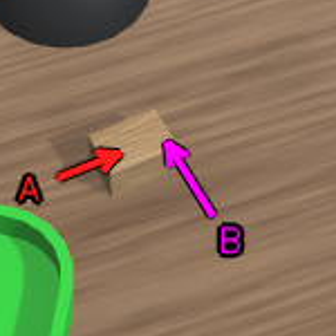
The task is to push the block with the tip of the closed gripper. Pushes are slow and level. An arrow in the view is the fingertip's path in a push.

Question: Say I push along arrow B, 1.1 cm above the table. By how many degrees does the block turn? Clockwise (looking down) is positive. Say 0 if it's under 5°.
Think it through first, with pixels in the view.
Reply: The push goes from (211, 214) to (168, 144).
In the view, it goes mostly up.
The center of mass is at (133, 152). Projected to the push's height, it's at (133, 147).
The push's line passes right of the center of mass.
Pushing up, right of the center of mass, turns it counterclockwise.
Answer: -45
